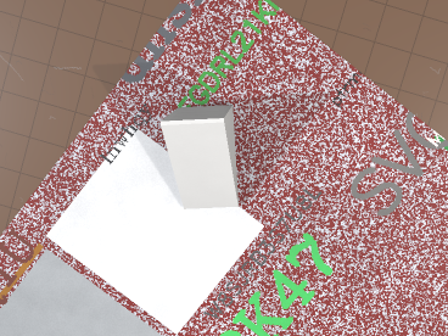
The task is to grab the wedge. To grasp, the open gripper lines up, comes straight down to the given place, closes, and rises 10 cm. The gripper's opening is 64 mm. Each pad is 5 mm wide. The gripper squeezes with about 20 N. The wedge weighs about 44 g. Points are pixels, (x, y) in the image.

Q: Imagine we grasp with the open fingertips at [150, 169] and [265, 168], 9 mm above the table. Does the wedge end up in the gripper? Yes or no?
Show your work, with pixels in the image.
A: Way in: clear.
The fingers overlap it by 17 mm from their tips.
Width at the pads: 30 mm
Once gripped, the pads press on it head-on.
Weight: about 44 g
Center of mass: [203, 147], 14 mm horizontally from the middle of where it's gripped
The pads can hold that.
Answer: Yes
